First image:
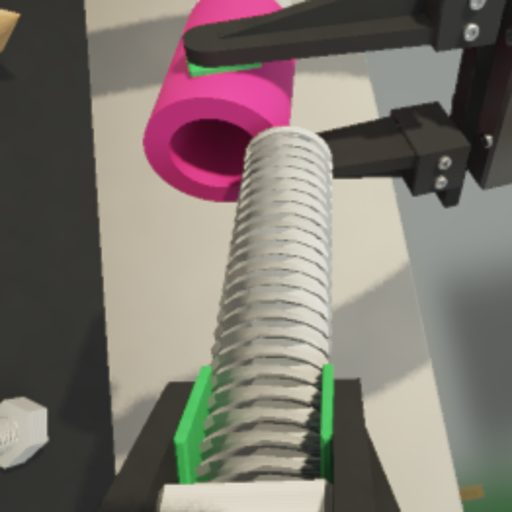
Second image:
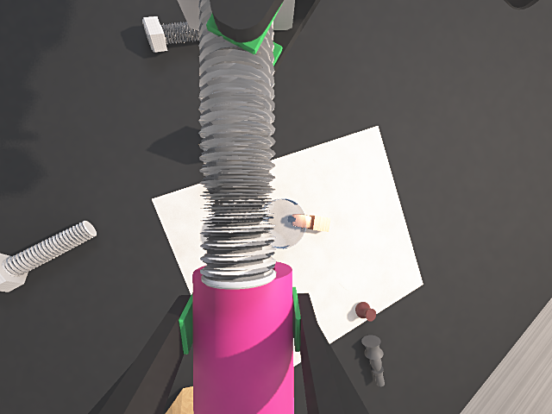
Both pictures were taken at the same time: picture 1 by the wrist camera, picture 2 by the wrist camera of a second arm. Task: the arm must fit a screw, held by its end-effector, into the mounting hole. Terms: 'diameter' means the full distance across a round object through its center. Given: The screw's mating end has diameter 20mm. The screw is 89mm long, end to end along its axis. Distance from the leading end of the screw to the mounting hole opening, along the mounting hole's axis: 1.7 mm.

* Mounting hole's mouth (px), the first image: (216, 154)
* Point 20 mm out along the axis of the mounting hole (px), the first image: (201, 219)

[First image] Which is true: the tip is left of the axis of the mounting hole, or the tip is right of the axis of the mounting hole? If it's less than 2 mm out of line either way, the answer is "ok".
Right

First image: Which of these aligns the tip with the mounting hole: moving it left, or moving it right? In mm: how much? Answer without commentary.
Left, 16.3 mm
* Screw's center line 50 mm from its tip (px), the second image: (237, 89)
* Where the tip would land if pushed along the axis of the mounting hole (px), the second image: (239, 284)
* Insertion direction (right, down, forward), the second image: [0.01, 1.00, -0.01]
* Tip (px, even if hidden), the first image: (289, 157)
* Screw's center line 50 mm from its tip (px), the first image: (272, 358)
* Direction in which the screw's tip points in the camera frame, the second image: [0.01, 1.00, -0.01]
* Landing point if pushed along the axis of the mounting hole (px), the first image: (289, 152)
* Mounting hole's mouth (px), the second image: (243, 269)
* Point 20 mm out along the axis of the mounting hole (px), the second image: (243, 209)
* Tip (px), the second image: (239, 278)
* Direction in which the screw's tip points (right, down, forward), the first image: [-0.05, -0.70, 0.71]

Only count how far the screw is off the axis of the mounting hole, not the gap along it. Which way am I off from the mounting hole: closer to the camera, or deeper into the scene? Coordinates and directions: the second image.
Closer to the camera.

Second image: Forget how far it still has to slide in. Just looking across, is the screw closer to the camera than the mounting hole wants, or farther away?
closer
